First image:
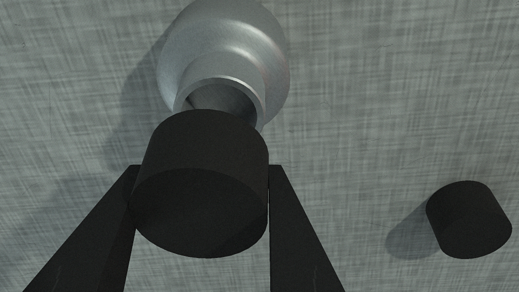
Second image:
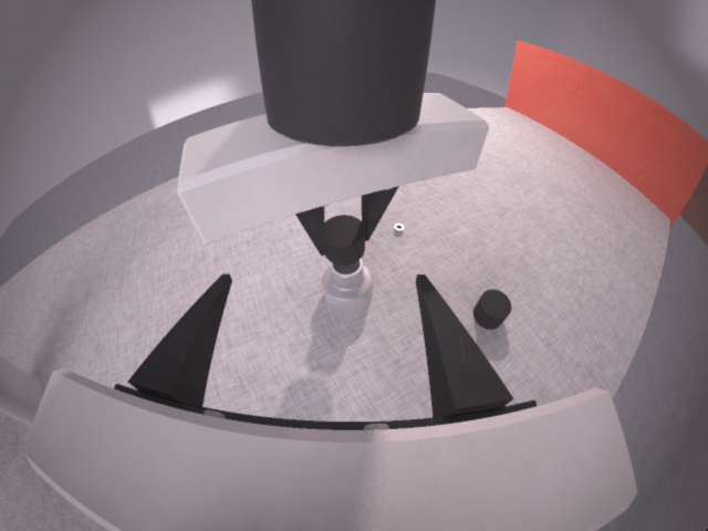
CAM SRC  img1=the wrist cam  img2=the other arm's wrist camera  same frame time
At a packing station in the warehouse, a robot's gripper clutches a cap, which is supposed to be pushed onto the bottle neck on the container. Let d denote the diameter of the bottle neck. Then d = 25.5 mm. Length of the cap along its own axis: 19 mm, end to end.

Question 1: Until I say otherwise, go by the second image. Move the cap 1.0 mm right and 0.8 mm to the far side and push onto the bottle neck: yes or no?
No. Tilt the cap's rear end 4° to the far side, pivoting on its leading end. Then make that move, and push it straight on.
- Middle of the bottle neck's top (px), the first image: (219, 117)
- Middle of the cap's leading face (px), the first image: (209, 156)
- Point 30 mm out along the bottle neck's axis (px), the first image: (209, 193)
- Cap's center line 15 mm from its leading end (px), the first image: (201, 203)
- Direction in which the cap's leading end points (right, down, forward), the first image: [0.03, -0.66, 0.75]
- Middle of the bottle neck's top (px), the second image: (346, 263)
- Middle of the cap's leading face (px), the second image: (344, 249)
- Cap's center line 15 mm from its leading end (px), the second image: (343, 234)
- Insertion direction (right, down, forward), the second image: [0.02, 0.65, 0.76]
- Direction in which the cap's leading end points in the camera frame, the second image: [0.02, 0.60, 0.80]
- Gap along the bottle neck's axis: 16.8 mm
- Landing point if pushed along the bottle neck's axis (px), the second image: (345, 264)
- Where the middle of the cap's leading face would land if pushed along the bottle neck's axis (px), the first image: (214, 118)
